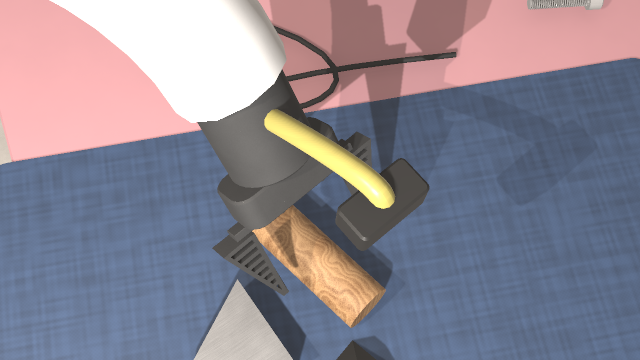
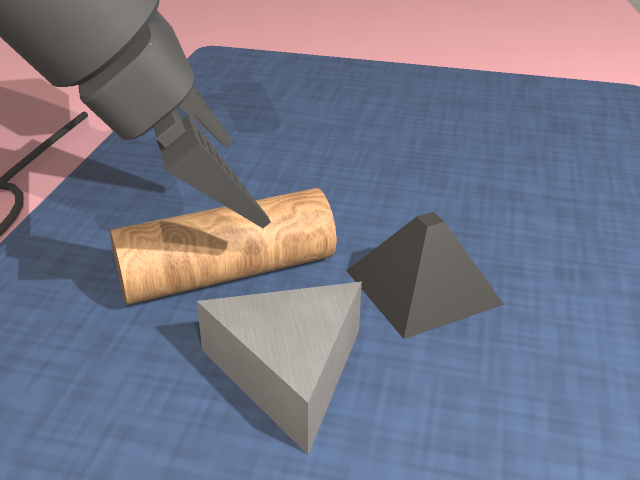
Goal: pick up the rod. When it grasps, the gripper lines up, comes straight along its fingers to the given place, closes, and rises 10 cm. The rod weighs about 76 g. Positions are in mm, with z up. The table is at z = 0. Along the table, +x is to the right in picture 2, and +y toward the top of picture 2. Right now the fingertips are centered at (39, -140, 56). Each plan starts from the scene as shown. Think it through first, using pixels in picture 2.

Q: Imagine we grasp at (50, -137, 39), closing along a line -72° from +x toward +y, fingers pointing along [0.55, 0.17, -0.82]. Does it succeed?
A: Open fingertips: (251, 168) and (289, 244)
Their height above the table: 39 mm
Way in: clear.
The fingers overlap it by 1 mm from their tips.
They meet a corner or a slope.
That's too steep for friction to hold.
Answer: No

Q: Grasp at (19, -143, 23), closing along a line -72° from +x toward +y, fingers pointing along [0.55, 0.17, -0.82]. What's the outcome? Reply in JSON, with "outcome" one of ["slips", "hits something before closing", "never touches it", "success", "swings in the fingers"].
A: Open fingertips: (197, 197) and (225, 277)
Their height above the table: 23 mm
Way in: clear.
The fingers overlap it by 20 mm from their tips.
Width at the pads: 37 mm
Once gripped, the pads press on it about 10° from head-on.
Weight: about 76 g
Center of mass: (224, 244)
The pads can hold that.
Answer: {"outcome": "success"}
